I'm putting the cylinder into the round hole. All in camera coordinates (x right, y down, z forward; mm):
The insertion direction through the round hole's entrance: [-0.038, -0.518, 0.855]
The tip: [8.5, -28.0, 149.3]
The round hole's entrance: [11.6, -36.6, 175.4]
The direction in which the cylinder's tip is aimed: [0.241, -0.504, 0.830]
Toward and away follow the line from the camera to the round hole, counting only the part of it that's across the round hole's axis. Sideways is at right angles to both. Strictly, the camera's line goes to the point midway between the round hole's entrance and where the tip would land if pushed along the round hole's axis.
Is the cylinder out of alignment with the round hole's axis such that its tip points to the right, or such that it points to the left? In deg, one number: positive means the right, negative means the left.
15
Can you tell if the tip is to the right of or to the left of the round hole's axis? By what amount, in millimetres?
2.4 mm left
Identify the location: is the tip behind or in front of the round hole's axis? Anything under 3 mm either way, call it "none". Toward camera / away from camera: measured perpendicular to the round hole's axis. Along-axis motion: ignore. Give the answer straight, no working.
in front
